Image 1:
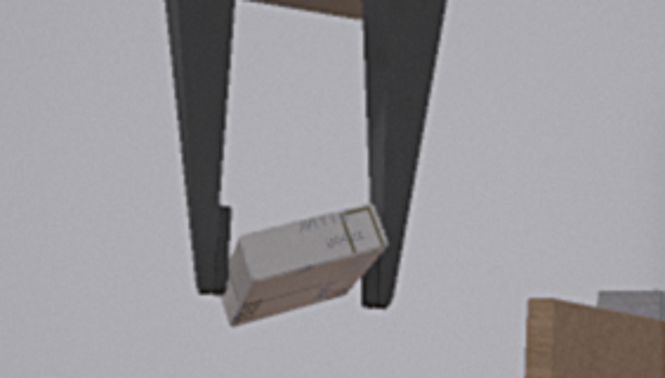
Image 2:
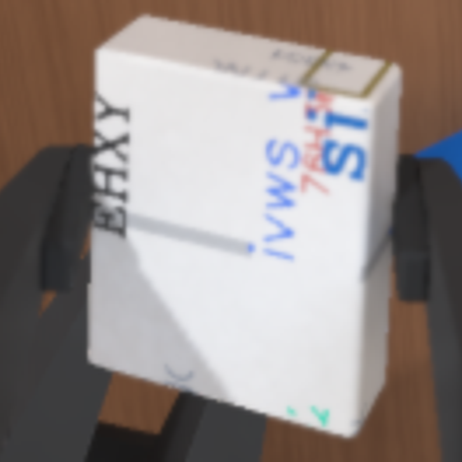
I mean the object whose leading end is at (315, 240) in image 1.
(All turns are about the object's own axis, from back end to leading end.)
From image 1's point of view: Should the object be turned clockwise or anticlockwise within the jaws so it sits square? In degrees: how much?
Clockwise, 20.7°

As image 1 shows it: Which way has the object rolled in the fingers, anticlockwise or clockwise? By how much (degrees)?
Anticlockwise, 20.7°

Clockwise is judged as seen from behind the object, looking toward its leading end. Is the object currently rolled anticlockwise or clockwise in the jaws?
Clockwise

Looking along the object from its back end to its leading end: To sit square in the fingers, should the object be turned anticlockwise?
Yes
